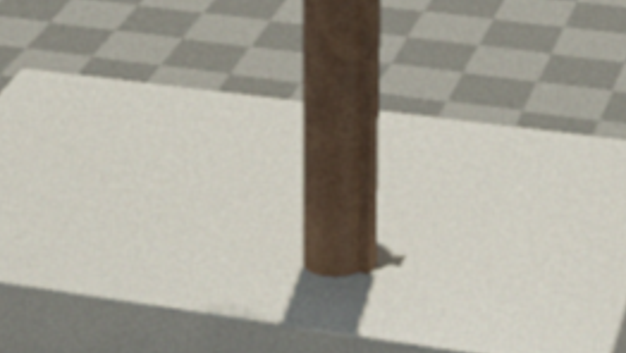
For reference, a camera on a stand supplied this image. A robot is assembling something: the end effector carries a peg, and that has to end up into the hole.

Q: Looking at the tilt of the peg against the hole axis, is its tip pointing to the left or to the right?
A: Right
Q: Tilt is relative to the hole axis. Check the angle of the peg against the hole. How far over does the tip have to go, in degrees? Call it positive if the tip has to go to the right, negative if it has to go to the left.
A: -2.4°
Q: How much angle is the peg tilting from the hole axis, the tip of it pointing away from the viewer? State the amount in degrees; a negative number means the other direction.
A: -0.8
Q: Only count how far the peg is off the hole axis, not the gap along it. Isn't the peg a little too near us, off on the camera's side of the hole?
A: Yes
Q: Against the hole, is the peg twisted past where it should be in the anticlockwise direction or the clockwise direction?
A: clockwise
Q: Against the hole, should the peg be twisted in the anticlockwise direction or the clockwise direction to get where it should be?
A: anticlockwise
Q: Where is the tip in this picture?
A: (335, 262)
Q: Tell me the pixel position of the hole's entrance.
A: (358, 255)
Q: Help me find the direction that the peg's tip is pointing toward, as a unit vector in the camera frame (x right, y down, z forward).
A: [0.08, 0.86, 0.50]
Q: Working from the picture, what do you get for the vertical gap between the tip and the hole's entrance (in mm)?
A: 0.3 mm
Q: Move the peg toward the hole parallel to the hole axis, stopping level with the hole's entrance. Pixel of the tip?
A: (334, 265)
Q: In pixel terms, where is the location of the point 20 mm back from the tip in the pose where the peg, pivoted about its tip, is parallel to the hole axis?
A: (343, 107)
